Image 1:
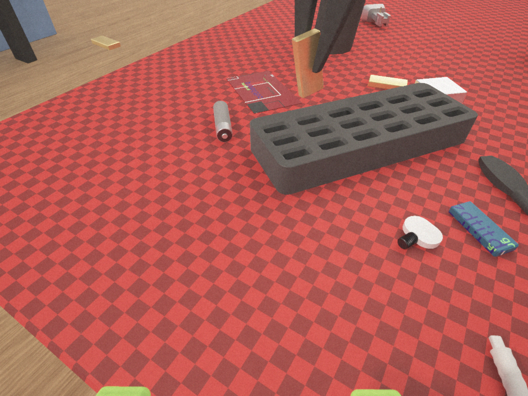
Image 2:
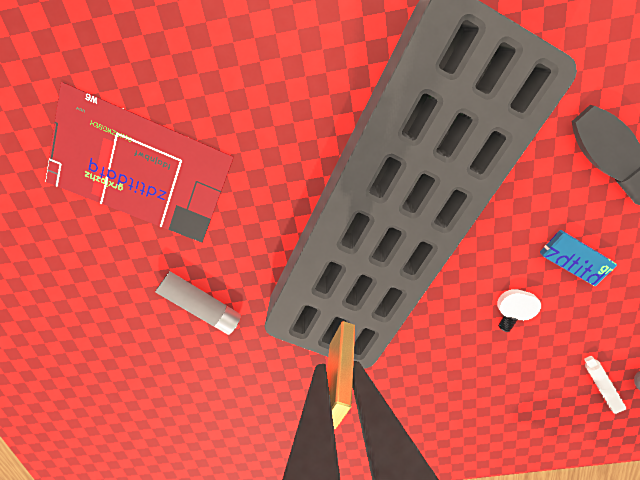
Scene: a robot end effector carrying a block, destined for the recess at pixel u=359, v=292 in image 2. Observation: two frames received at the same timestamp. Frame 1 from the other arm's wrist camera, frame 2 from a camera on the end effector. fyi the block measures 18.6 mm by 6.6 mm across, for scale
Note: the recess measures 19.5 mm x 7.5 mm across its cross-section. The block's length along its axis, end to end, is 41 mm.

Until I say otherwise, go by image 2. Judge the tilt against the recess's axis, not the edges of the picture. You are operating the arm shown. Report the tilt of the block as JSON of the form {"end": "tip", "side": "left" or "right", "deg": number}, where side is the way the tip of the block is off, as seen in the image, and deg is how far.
{"end": "tip", "side": "right", "deg": 7}

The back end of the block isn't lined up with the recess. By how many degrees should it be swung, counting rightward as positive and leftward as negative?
+7°

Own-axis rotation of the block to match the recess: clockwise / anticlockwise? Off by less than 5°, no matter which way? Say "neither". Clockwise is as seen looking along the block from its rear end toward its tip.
clockwise

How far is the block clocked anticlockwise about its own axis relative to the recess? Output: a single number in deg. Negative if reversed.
+7

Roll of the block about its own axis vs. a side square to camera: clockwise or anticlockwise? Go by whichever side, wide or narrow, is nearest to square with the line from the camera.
clockwise

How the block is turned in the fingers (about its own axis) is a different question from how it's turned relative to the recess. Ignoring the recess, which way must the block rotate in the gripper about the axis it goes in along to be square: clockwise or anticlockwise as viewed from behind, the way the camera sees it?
anticlockwise

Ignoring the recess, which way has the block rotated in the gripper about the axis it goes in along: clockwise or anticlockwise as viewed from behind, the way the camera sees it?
clockwise

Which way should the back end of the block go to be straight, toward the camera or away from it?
Toward the camera, by 9°.

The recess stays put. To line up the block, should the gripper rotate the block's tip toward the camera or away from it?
Rotate the tip 9° away from the camera.

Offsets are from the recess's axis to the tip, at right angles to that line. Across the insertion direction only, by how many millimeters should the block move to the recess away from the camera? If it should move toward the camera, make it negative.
-2.1 mm

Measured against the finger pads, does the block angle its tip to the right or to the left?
right
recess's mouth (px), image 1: (320, 130)
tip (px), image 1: (311, 92)
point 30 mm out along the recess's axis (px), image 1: (325, 95)
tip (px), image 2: (342, 334)
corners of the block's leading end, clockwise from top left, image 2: (343, 321), (354, 324), (341, 347), (330, 344)
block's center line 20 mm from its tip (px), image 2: (339, 370)
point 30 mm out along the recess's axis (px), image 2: (364, 328)
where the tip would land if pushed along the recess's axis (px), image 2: (339, 297)
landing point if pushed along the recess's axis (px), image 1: (307, 127)

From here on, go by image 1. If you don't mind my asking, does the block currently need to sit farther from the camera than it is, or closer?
closer

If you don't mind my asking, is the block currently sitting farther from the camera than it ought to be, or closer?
farther
